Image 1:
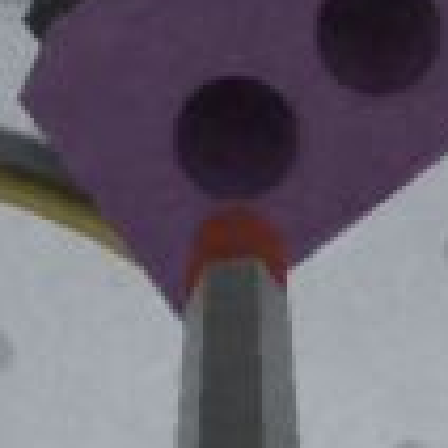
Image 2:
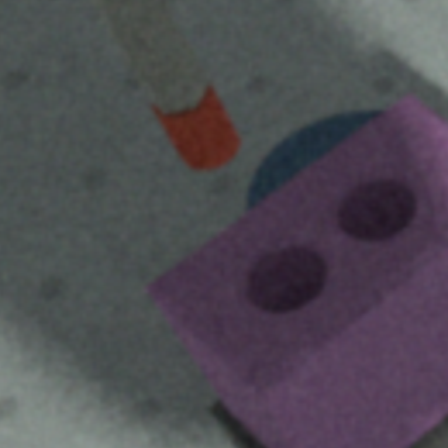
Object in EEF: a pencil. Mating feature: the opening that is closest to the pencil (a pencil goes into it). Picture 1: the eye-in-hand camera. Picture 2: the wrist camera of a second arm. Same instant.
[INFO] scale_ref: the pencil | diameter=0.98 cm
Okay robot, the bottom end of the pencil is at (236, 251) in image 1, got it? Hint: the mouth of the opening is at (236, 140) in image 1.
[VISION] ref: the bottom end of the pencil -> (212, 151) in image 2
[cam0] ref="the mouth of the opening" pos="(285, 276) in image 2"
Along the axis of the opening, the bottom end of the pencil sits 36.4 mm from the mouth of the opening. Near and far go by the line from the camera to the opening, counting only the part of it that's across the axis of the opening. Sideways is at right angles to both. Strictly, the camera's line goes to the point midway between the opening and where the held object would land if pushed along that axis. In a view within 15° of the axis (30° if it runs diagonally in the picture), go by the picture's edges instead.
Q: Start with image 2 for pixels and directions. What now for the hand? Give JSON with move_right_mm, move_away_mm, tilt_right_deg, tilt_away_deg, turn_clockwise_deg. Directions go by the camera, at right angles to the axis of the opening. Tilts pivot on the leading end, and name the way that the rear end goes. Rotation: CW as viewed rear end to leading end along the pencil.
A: {"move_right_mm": 0.6, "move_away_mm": 1.3, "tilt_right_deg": 0, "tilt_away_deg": 0, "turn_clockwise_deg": 0}
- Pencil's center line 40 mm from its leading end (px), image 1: (236, 415)
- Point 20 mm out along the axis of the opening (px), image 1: (236, 190)
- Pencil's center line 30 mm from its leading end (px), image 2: (138, 19)
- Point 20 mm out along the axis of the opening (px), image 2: (247, 207)
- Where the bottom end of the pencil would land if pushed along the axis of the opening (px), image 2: (284, 282)
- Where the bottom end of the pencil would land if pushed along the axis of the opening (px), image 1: (235, 152)
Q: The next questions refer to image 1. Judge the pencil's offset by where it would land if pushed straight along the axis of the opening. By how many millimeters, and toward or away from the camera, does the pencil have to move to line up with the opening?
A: 1.4 mm toward the camera.
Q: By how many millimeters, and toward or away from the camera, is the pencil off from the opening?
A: 1.4 mm away from the camera.
